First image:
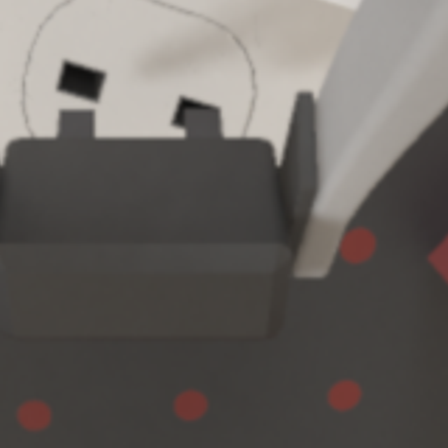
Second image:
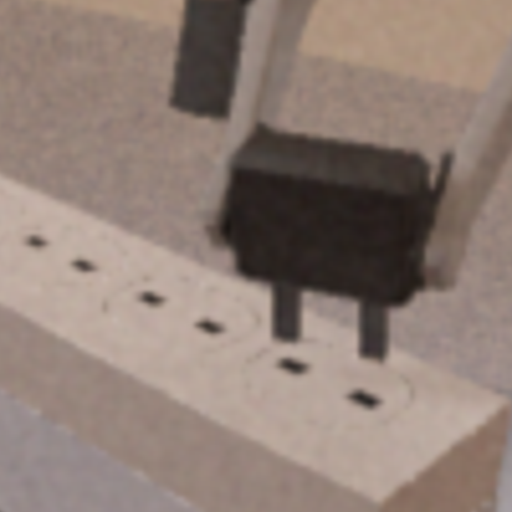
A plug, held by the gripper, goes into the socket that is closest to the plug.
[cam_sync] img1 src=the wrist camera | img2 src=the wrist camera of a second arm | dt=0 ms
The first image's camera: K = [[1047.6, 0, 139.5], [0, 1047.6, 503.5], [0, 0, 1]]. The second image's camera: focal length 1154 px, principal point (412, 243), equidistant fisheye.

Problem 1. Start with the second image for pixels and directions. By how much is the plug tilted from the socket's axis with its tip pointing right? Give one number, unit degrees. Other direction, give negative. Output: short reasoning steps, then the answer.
Tip at (330, 348)
50 mm back along its center line: (328, 161)
If it were straight, that would be at (349, 151)
The difference has a component of 18.8 px left
At about 4.55 px/mm, that's 18.8 / 4.55 = 4.1 mm
Its back end leans asin(4.1 / 50) = 5° that way, so its tip points right
Answer: 5
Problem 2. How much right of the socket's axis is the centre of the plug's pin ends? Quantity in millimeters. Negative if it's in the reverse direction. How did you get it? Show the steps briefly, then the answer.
Tip at (330, 348), socket at (327, 382)
Gap along the axis ≈ 9.5 mm
Pushed straight in, it lands at (326, 382)
Its miss has a component of 1.0 px left
Scale that way ≈ 4.1 px/mm
Offset = 1.0 / 4.1 = 0.2 mm
Answer: -0.2
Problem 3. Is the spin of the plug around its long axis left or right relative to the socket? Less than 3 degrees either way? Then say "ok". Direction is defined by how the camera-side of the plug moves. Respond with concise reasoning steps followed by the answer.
Across its tip, its midline runs from (275, 336) to (386, 359)
Matched to the socket, that would run from (284, 327) to (378, 369)
So it's rolled about 18° right
Answer: right
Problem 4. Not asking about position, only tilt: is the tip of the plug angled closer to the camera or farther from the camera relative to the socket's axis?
farther
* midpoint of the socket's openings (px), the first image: (139, 99)
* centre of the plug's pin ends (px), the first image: (139, 118)
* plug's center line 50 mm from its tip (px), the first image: (139, 293)
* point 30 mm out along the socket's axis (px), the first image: (147, 165)
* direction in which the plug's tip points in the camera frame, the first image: [0.00, -0.75, 0.66]
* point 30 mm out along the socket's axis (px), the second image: (338, 271)
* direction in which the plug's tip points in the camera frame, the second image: [-0.03, 0.86, 0.51]
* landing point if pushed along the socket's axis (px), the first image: (137, 99)
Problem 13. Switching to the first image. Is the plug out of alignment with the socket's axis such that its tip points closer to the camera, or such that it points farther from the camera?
closer
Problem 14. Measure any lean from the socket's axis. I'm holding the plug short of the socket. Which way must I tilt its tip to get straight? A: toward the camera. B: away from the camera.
B
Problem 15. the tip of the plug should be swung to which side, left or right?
left
